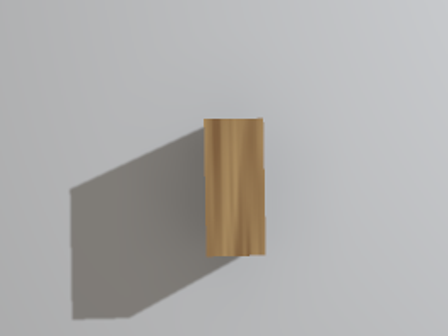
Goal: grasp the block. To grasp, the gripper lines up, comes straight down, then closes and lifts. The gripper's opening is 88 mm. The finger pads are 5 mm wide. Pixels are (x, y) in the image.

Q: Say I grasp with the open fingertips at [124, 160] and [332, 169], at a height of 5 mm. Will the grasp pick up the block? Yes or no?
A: Yes
